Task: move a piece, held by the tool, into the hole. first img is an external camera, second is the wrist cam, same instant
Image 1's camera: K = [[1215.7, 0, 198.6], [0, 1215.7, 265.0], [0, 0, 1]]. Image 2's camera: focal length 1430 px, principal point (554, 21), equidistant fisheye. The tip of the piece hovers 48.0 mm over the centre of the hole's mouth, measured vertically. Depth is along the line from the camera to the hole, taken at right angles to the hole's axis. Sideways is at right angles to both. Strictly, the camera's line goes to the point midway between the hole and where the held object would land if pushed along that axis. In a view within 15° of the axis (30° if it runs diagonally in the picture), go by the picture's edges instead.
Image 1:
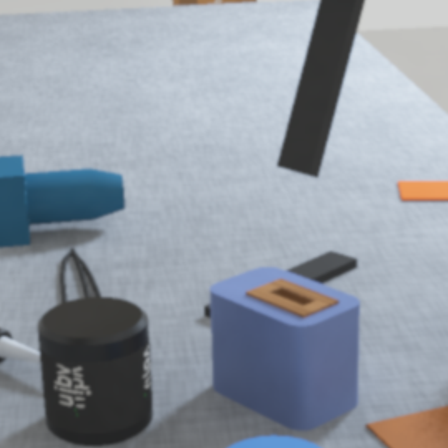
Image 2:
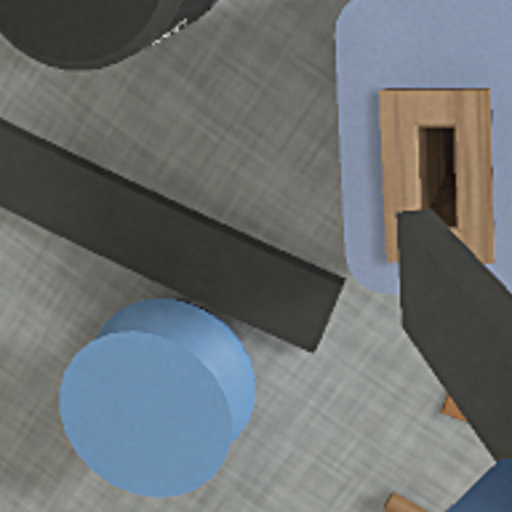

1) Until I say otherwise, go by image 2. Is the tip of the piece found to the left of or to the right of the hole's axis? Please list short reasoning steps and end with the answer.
Tip at (415, 267), hole at (437, 178)
Gap along the axis ≈ 48.0 mm
Pushed straight in, it lands at (453, 178)
Its miss has a component of 15.2 px to the right
Scale that way ≈ 5.84 px/mm
Offset = 15.2 / 5.84 = 2.6 mm
Answer: Right
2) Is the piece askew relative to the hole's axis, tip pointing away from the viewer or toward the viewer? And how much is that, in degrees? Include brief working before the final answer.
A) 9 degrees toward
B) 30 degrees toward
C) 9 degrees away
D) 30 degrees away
Tip at (415, 267)
30 mm back along its center line: (475, 342)
If it were straight, that would be at (381, 347)
The difference has a component of 35.6 px toward the viewer
At about 7.66 px/mm, that's 35.6 / 7.66 = 4.6 mm
Its back end leans asin(4.6 / 30) = 9° that way, so its tip points away from the viewer
Answer: C
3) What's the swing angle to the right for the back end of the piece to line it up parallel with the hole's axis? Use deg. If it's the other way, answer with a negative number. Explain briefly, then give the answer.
Tip at (415, 267)
30 mm back along its center line: (475, 342)
If it were straight, that would be at (381, 347)
The difference has a component of 83.6 px to the right
At about 8.39 px/mm, that's 83.6 / 8.39 = 10.0 mm
Its back end leans asin(10.0 / 30) = 19° that way, so its tip points to the left
Answer: -19
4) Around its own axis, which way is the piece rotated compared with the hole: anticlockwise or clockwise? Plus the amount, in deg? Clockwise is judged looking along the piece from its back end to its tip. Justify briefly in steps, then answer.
Across its tip, its midline runs from (398, 269) to (432, 265)
Matched to the hole, that would run from (398, 269) to (432, 265)
So it's rolled about 0°
Answer: 0 degrees
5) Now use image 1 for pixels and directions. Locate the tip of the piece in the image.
(297, 172)
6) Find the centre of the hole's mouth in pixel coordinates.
(291, 295)
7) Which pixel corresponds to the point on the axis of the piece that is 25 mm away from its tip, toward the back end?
(314, 104)
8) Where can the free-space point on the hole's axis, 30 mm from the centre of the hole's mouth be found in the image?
(291, 220)
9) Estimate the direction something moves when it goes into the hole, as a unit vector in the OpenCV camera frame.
[0.03, 0.93, 0.37]
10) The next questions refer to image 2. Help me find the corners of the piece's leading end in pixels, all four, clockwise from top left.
(396, 211), (430, 208), (434, 322), (401, 326)
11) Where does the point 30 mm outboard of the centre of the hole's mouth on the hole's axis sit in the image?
(413, 229)
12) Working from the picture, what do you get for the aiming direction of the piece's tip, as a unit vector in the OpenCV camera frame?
[-0.33, -0.14, 0.93]
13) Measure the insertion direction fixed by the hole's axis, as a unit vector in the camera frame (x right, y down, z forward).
[0.04, -0.15, 0.99]
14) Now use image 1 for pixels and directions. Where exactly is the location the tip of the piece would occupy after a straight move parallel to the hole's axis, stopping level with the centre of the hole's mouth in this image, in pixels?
(297, 293)
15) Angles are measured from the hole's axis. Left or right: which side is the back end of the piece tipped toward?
Right
